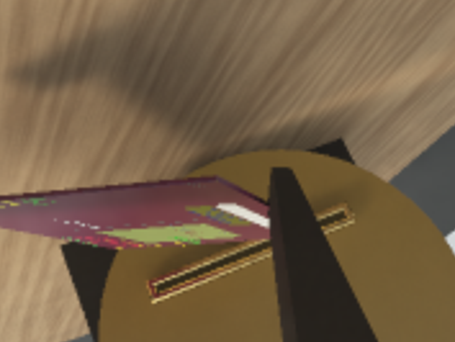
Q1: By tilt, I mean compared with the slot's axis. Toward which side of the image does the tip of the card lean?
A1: Right
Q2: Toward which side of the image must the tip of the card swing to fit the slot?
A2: Left
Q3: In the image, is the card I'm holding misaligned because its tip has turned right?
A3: Yes
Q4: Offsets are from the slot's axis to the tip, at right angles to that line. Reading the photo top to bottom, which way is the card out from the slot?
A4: Toward the bottom
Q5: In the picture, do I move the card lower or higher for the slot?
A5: Move it higher in the picture.
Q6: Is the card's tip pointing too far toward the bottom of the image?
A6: No
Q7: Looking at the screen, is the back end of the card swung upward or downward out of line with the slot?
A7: downward
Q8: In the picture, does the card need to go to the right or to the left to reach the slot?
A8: It needs to go to the right.
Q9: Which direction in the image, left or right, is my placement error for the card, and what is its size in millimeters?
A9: Left, 10 mm
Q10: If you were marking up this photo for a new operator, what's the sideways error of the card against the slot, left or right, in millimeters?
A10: Left, 10 mm
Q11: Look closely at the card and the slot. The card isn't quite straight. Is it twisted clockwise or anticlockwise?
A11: clockwise
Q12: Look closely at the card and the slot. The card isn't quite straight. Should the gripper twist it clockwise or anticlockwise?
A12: anticlockwise
